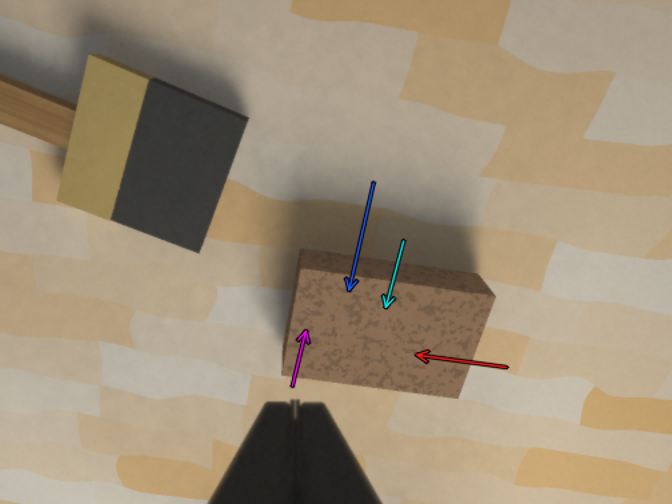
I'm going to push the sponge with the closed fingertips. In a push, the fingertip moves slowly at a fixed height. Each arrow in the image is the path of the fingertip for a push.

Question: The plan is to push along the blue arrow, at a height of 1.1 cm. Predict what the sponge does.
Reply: It slides, and turns counterclockwise by about 15° (seen from above).
